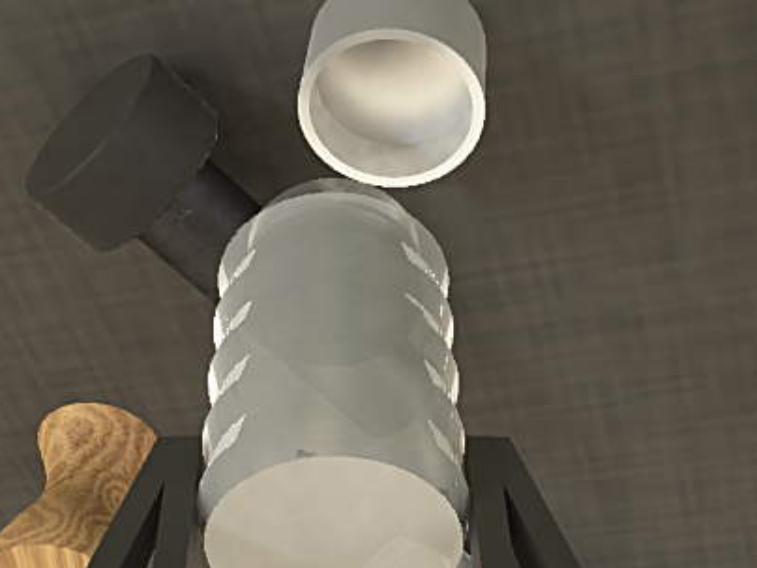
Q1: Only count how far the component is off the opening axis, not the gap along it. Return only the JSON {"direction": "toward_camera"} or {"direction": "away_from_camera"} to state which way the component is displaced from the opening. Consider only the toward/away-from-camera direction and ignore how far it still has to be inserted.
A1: {"direction": "away_from_camera"}

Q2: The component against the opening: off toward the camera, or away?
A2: away

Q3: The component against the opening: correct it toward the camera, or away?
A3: toward the camera

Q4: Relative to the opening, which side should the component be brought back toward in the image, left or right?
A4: Right

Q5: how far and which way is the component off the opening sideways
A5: 5.0 mm left

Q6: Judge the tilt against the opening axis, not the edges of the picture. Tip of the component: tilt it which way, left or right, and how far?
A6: 5° to the right

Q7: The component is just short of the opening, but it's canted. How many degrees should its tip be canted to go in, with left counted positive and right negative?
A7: -5°

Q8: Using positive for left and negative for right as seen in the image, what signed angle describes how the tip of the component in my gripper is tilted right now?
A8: 5°
